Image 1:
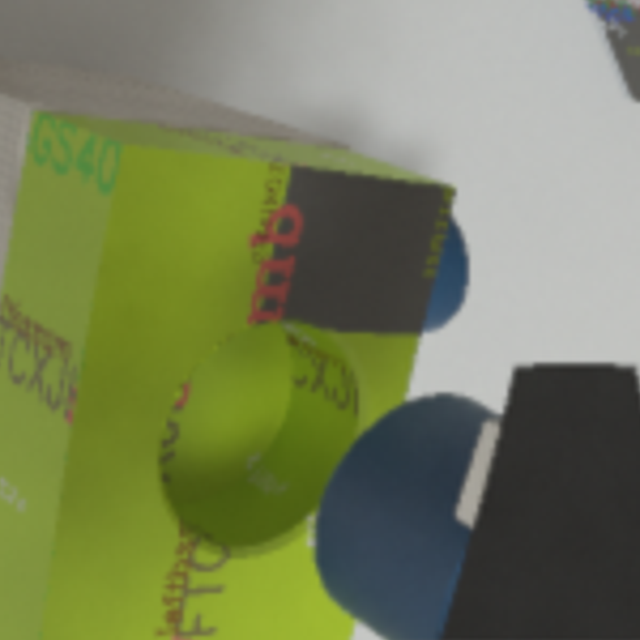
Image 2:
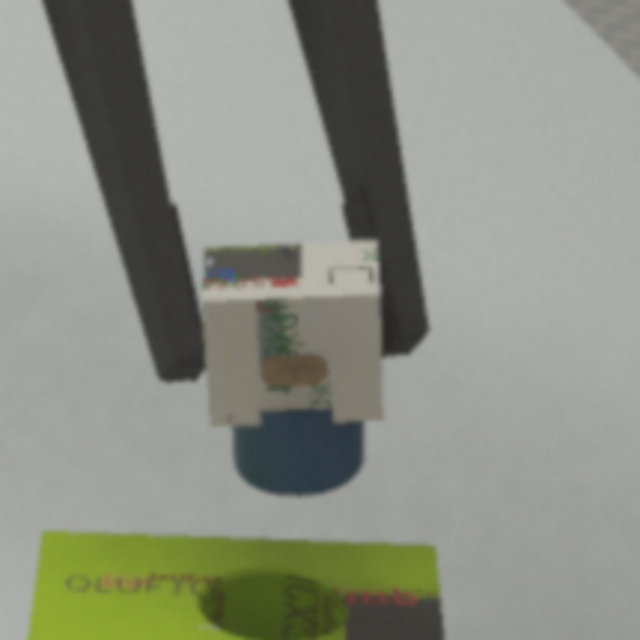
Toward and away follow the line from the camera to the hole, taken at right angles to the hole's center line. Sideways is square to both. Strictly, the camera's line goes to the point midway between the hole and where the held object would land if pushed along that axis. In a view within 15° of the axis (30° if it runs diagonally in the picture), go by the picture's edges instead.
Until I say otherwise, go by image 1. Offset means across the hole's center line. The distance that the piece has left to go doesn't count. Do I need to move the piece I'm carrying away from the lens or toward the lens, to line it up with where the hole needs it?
I need to move it away from the lens.

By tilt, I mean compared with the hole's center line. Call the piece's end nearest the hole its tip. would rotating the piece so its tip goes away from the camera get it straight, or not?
yes

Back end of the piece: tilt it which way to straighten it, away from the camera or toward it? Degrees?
Toward the camera, 6.4°

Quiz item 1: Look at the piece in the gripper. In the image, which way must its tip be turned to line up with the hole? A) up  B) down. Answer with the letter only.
B

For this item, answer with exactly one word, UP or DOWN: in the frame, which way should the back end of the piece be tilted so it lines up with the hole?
UP

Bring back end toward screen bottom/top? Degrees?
Toward screen top, 2.4°

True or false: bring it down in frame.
True

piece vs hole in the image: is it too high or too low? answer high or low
high

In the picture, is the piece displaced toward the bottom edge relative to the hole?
No
